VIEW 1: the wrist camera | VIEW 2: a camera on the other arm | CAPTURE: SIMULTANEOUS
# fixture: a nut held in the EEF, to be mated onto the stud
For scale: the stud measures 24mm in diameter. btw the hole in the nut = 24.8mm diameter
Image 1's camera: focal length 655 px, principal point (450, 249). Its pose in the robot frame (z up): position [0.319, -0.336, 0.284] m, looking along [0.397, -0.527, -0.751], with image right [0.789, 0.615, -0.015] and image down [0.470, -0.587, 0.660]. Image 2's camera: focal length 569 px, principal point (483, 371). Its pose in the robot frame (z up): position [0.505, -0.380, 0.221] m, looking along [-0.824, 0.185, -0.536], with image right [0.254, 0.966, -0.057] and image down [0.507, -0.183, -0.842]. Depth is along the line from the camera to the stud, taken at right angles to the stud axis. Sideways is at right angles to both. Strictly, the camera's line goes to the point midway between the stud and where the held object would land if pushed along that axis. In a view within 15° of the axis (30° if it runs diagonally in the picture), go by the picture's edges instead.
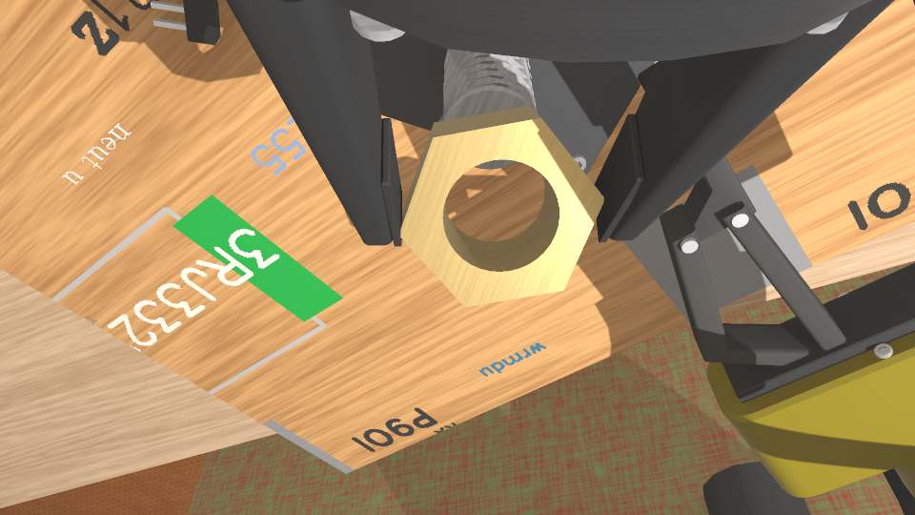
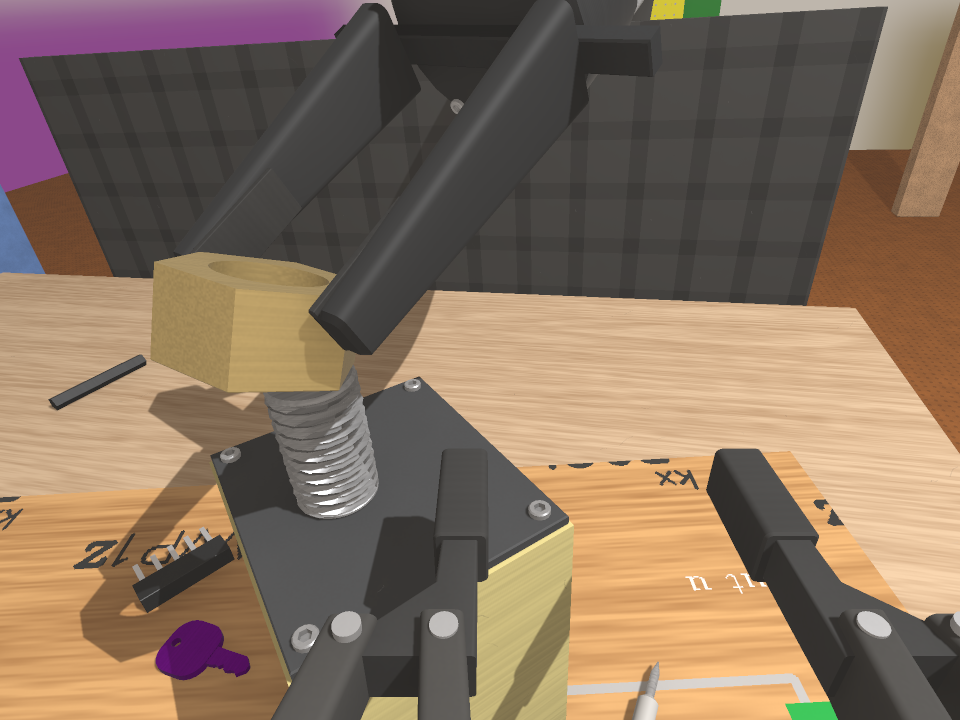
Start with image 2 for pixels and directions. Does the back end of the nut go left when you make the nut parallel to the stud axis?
yes
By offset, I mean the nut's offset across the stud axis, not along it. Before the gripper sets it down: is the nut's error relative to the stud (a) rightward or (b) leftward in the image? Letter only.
b
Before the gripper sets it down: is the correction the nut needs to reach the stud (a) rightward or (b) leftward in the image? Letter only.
a
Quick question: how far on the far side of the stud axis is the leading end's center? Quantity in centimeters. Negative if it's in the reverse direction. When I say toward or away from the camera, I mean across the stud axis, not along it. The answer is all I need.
-0.6
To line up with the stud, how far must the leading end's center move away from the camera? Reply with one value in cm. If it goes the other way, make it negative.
0.6
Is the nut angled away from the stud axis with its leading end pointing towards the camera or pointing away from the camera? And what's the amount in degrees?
towards, 9°
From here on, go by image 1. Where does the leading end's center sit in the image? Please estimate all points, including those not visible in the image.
(493, 193)
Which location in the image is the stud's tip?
(490, 131)
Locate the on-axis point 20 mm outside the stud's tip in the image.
(493, 179)
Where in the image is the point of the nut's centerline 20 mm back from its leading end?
(501, 216)
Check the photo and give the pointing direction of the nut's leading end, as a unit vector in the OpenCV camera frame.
[-0.02, -0.33, 0.94]
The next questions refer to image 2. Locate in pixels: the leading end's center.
(262, 361)
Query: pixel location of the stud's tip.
(308, 375)
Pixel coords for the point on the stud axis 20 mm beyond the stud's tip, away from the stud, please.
(289, 303)
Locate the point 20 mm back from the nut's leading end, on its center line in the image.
(270, 275)
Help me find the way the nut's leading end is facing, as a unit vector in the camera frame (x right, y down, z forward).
[-0.20, 0.94, 0.27]
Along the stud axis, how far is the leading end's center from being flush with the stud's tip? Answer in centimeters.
1.0 cm
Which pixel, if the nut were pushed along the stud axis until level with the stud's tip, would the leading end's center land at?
(273, 398)
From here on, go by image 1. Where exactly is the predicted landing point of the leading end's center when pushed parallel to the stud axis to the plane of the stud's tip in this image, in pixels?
(492, 169)
